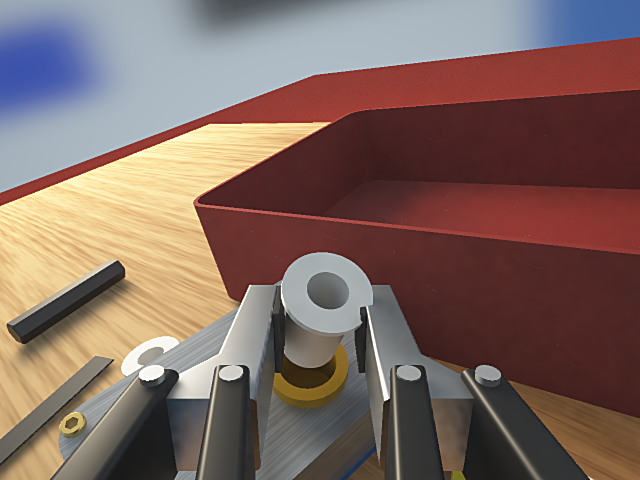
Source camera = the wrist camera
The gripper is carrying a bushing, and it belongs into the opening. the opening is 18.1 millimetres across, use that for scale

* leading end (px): (308,340)
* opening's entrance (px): (307,362)
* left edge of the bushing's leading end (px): (280,339)
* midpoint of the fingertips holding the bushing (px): (320,312)
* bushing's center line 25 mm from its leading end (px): (324,299)
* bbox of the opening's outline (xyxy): [278, 338, 336, 388]
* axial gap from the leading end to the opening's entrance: 6.0 mm
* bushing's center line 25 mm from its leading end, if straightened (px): (307,285)
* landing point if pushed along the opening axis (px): (309,351)
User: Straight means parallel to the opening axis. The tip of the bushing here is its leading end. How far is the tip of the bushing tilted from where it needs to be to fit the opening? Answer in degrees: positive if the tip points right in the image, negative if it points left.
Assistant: -10°
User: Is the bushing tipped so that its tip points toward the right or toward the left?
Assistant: Its tip points toward the left.
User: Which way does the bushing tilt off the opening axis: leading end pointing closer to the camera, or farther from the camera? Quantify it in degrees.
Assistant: farther, 11 degrees
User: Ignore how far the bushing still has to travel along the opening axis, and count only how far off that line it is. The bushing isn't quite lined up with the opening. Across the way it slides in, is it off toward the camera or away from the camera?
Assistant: away
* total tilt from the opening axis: 15 degrees
